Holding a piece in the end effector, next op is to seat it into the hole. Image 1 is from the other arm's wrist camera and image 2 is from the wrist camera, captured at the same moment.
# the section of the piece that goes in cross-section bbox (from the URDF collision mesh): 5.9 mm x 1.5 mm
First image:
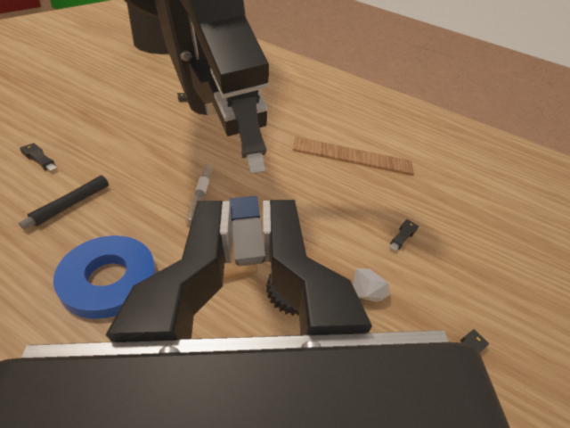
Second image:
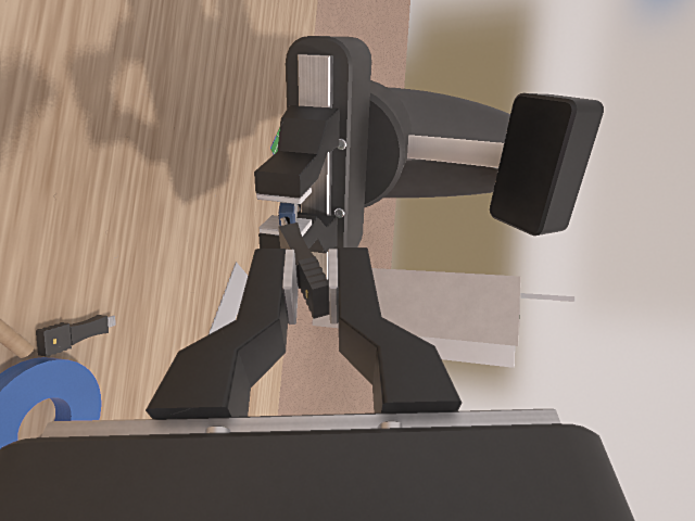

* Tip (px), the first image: (257, 172)

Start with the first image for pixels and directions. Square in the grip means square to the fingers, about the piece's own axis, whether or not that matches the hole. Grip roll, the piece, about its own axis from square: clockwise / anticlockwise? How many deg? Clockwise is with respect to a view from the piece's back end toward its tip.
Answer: 0°
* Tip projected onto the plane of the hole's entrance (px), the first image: (261, 198)
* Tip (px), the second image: (283, 224)
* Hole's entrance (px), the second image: (286, 224)
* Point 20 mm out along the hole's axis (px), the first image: (238, 154)

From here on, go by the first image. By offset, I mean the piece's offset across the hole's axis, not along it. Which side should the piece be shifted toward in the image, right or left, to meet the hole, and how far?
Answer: Left, 6 mm

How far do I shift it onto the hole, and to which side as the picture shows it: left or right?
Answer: 6 mm to the left
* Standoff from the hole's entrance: 11 mm
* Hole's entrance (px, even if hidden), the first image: (243, 200)
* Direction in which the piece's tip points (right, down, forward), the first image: [0.20, 0.97, -0.10]
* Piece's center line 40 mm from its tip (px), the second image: (321, 301)

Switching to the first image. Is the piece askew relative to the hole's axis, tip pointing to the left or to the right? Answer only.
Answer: Right

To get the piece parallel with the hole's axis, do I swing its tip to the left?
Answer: Yes
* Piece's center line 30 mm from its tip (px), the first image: (242, 97)

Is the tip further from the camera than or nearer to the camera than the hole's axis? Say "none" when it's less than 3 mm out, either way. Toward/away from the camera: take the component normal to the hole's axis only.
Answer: none

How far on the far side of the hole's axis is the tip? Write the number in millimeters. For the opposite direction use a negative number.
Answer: 0
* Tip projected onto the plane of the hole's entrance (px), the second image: (285, 209)

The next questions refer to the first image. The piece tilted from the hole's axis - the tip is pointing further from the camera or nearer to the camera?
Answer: Further

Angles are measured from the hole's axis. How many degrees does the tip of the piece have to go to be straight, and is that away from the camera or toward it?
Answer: 19°, toward the camera

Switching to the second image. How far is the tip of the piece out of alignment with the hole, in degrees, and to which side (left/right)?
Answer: 19 degrees, left
